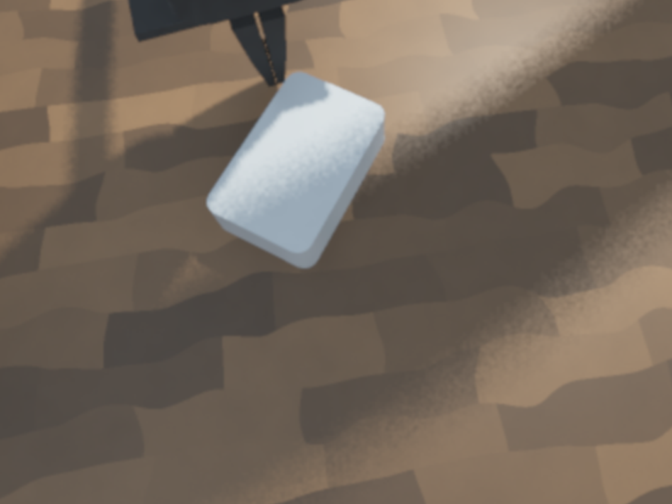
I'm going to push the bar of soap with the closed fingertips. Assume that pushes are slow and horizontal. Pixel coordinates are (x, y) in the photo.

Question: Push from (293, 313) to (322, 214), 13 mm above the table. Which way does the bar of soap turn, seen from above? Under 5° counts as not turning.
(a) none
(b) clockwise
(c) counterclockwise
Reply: c
